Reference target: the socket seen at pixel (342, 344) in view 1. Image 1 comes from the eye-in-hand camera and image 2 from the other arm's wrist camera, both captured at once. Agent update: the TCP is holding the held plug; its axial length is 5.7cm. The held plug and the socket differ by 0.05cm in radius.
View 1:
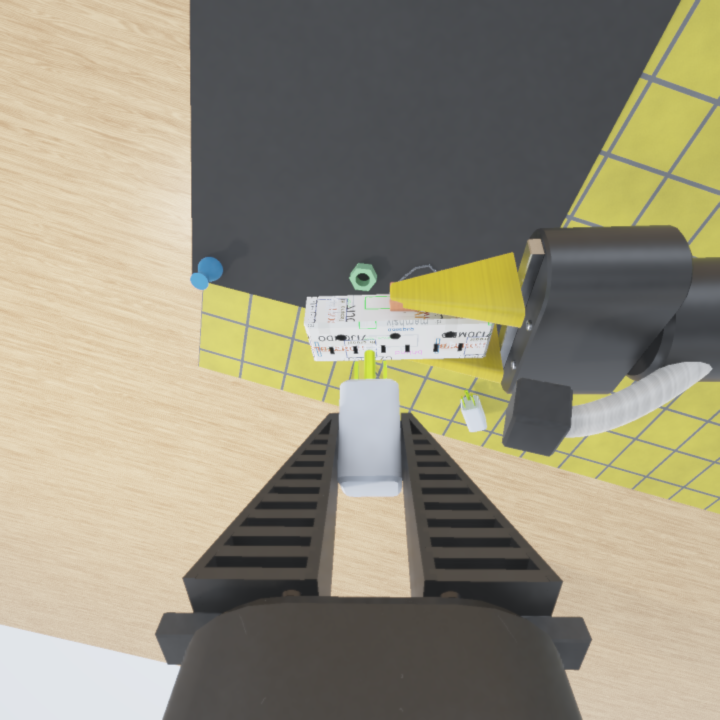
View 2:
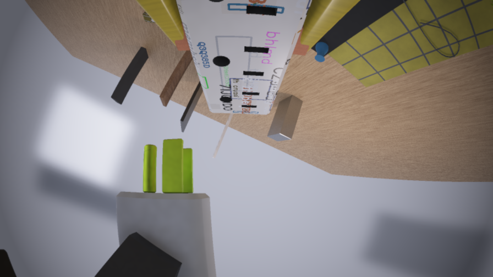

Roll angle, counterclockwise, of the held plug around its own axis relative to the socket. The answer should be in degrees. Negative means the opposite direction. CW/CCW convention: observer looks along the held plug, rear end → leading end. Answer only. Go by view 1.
0
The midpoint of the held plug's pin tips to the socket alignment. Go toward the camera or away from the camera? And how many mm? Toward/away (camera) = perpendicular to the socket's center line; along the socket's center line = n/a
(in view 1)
26.1 mm away
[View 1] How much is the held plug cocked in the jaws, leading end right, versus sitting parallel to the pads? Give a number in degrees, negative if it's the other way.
0
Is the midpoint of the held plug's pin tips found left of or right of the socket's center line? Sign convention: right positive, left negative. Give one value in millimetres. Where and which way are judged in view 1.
13.5
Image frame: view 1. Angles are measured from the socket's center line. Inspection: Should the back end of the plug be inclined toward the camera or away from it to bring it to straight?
The back end should be inclined 5° toward the camera.
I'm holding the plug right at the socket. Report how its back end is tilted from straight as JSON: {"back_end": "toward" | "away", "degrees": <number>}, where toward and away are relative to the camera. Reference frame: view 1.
{"back_end": "away", "degrees": 5}
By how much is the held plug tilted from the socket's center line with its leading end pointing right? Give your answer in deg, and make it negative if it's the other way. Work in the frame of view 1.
-1
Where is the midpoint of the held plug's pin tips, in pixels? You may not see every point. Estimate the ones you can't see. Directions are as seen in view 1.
(370, 358)
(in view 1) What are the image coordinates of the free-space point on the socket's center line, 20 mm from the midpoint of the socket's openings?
(340, 376)
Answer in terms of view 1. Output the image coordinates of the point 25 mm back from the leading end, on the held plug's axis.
(370, 411)
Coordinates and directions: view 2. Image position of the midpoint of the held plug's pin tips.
(165, 144)
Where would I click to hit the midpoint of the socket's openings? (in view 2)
(238, 99)
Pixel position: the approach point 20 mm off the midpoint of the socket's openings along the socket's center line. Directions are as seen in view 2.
(236, 142)
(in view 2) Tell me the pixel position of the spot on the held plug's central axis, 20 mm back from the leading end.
(165, 203)
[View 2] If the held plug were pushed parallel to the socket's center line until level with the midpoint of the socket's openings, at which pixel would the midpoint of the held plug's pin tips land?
(176, 80)
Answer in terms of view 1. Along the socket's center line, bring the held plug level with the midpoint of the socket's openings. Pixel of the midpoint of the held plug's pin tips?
(370, 313)
